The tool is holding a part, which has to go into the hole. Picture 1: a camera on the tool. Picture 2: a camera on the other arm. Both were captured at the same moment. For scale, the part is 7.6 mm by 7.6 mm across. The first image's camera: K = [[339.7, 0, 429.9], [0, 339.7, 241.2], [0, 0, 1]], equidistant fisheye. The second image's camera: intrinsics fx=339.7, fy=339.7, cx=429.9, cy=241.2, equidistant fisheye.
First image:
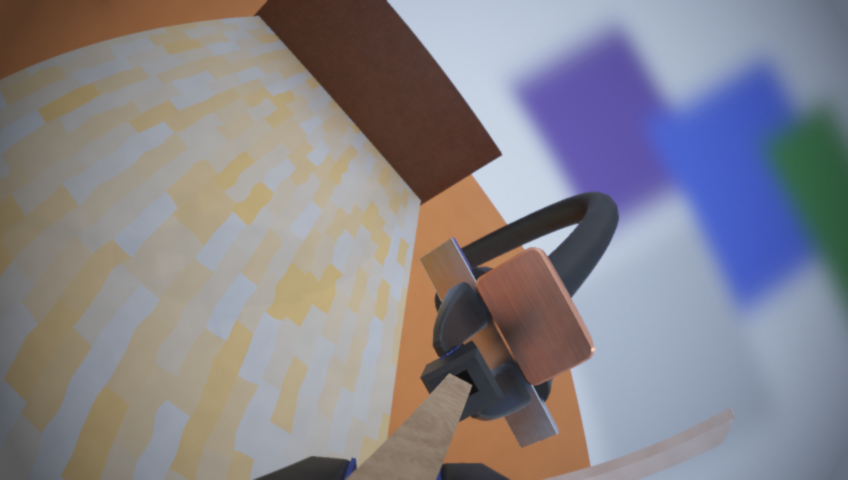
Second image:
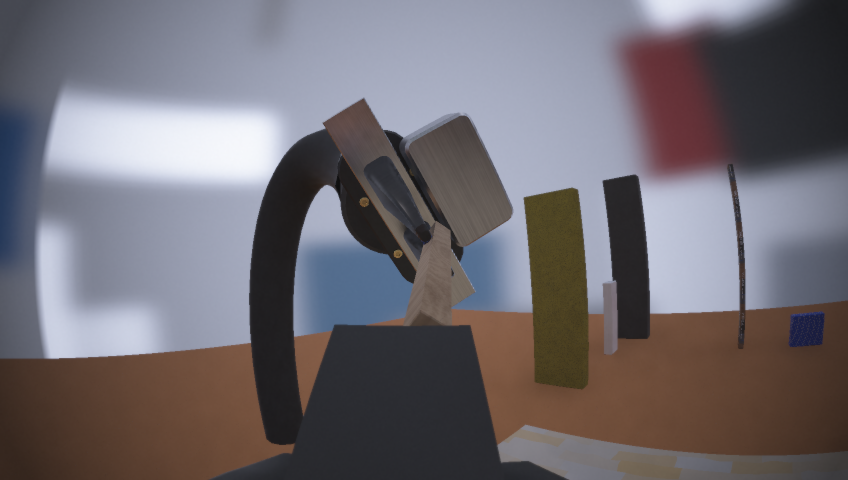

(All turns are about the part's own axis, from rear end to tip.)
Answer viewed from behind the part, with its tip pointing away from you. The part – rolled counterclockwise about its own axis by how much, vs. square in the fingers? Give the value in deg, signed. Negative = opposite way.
-28
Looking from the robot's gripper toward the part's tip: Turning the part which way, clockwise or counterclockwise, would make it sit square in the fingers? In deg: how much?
28° counterclockwise
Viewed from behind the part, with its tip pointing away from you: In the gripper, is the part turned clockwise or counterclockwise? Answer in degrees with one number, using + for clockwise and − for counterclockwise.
28
